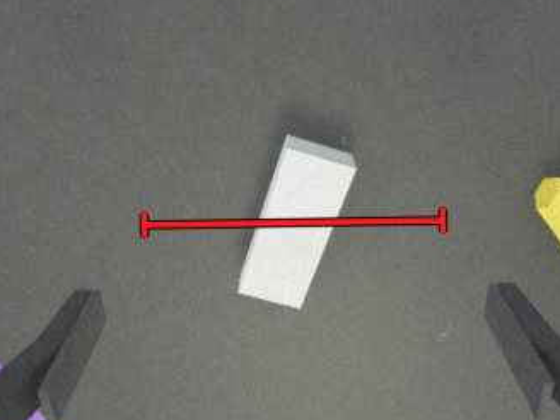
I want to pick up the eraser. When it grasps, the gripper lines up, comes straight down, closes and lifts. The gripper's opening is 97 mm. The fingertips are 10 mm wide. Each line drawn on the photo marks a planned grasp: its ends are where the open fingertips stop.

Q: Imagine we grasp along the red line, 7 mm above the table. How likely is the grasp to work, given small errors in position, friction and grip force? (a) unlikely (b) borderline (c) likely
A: c
